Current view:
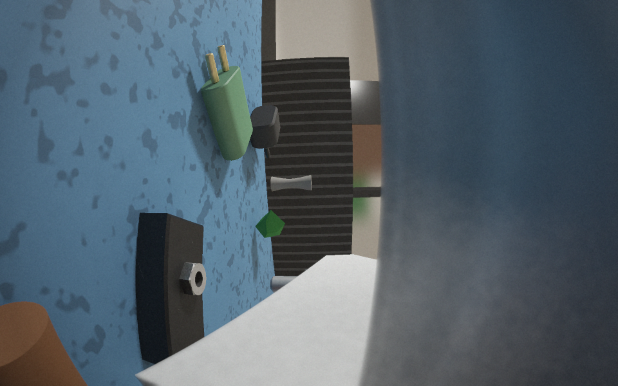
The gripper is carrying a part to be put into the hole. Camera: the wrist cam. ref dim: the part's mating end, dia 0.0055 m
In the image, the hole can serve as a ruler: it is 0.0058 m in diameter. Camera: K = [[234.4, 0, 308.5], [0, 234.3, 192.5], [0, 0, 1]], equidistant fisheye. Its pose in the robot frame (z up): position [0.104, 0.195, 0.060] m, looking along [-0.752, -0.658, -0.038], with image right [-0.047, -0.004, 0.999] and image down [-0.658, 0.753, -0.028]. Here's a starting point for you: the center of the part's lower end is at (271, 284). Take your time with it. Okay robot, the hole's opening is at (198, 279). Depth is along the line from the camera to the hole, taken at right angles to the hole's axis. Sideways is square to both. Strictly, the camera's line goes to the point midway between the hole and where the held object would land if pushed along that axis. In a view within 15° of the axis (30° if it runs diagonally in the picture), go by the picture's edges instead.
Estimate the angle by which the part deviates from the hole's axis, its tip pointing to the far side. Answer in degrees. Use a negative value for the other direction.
0.0
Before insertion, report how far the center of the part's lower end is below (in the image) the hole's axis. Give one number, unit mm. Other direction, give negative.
0.0
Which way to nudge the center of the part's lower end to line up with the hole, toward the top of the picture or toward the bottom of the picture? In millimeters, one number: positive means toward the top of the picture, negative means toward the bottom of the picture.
0.0
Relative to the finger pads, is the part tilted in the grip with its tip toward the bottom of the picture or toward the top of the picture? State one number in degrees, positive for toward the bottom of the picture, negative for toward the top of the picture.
0.1
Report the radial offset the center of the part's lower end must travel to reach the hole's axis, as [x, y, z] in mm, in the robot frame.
[-0.1, 0.0, 0.0]
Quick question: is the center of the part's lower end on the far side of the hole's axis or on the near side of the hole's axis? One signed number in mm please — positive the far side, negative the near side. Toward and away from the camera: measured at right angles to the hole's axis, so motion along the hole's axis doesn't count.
-0.1
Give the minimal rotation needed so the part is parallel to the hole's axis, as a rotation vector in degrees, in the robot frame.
[0, 0, 0]
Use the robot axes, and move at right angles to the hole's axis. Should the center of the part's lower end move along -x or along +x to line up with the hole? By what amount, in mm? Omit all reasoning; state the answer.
-x, 0.1 mm
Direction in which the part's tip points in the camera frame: [-1.00, 0.03, 0.04]
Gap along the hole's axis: 26.4 mm
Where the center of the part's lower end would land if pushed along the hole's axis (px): (198, 279)
